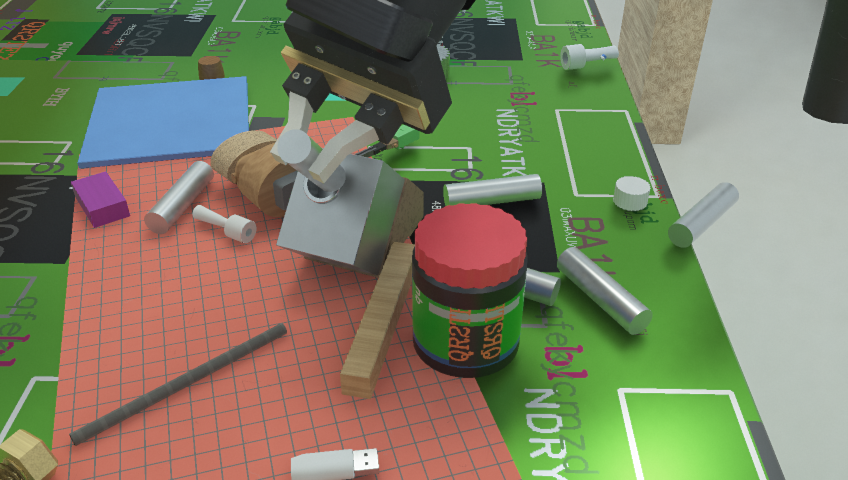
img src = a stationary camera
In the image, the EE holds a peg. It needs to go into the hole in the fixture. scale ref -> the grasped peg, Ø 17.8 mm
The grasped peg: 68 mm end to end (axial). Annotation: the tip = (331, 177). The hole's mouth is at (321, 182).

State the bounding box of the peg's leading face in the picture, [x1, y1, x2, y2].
[316, 162, 345, 191]
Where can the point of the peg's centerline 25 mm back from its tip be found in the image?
(318, 166)
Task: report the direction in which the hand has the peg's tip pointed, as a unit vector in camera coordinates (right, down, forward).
[0.16, 0.15, 0.98]
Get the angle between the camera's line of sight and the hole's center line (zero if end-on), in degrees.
26
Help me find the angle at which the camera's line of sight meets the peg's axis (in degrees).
21
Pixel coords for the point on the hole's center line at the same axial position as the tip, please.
(318, 181)
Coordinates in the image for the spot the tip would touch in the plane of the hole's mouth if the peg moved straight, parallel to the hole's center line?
(333, 178)
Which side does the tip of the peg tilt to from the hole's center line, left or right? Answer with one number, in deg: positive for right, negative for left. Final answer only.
-6
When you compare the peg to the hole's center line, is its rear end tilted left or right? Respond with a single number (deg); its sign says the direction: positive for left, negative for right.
-6
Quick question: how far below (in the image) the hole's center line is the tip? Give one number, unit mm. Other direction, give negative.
-1.9
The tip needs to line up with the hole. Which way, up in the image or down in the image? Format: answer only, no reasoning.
Down
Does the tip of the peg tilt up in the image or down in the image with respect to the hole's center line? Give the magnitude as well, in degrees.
1° up
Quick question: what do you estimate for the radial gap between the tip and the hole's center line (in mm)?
7.8
